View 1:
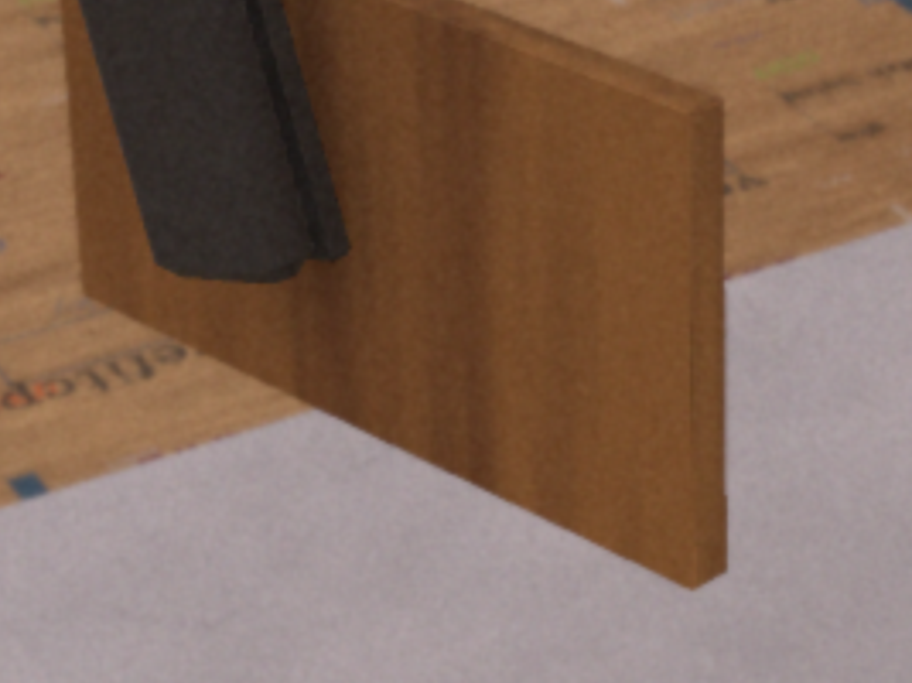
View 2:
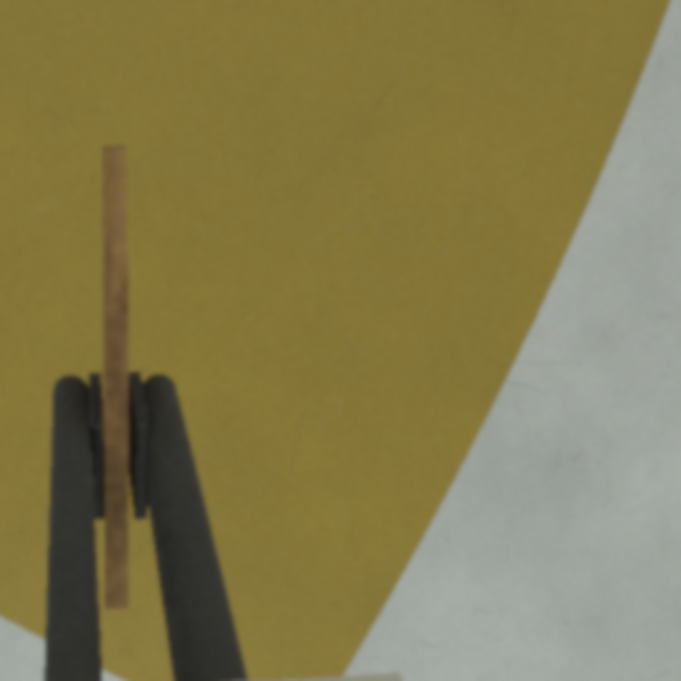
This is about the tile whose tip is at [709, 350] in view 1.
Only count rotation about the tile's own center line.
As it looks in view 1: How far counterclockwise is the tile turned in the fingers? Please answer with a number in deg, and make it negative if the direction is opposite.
-3
